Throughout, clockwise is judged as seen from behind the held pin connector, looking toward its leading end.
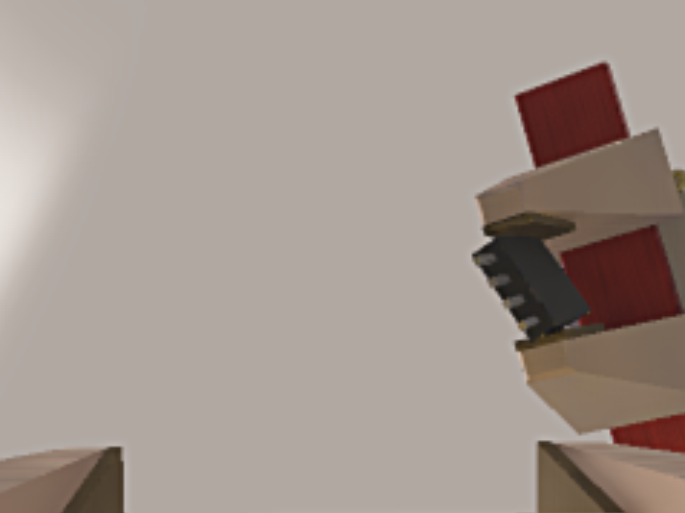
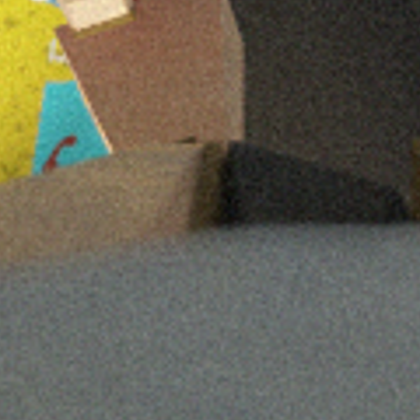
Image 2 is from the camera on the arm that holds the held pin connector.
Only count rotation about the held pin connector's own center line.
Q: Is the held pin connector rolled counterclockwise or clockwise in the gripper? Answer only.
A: clockwise
